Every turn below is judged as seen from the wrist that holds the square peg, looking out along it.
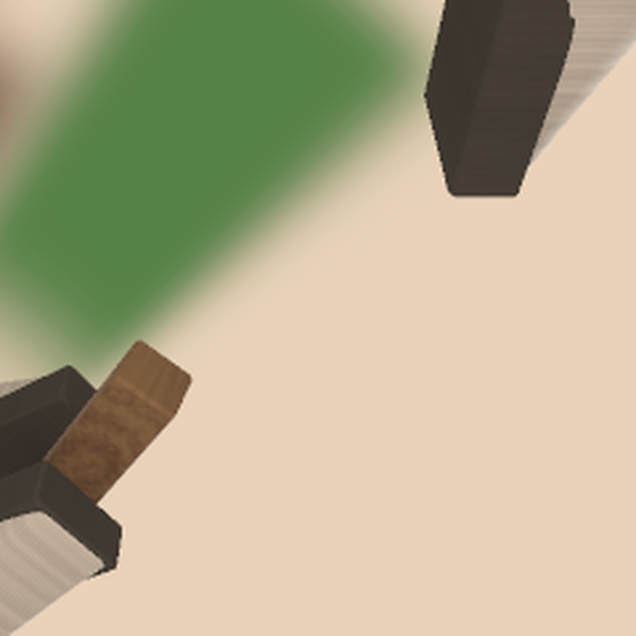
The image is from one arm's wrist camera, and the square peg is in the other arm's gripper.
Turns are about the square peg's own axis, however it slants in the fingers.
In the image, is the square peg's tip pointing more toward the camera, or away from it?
Toward

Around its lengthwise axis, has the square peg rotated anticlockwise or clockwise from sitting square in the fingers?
Anticlockwise
